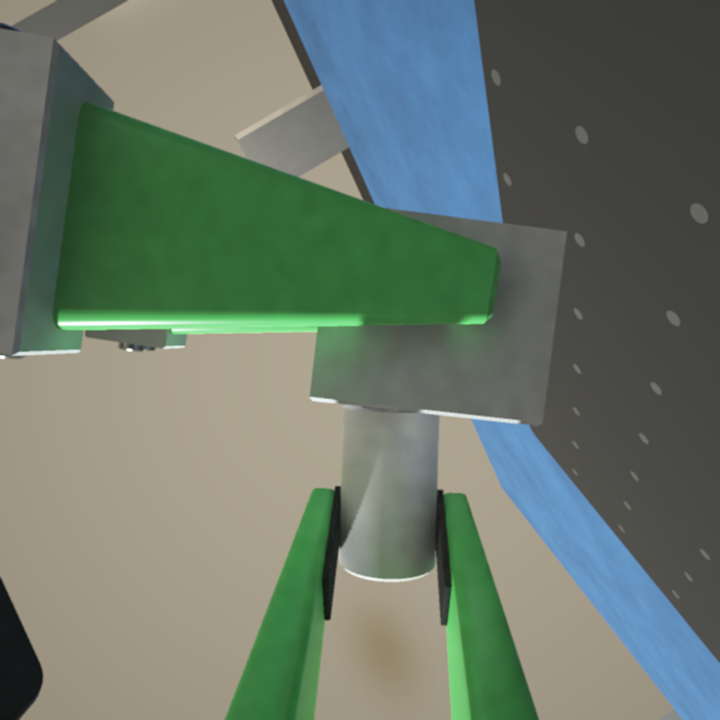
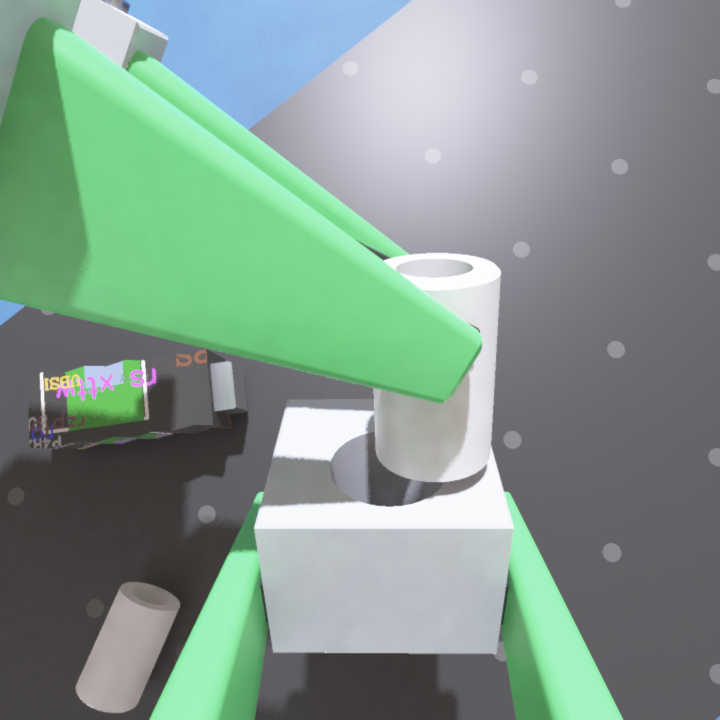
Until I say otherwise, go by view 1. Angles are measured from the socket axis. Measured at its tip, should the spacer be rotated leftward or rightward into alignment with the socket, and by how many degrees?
Rightward, 5°

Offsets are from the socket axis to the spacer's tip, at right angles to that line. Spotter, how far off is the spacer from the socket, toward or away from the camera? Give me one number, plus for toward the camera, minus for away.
-7.4 mm
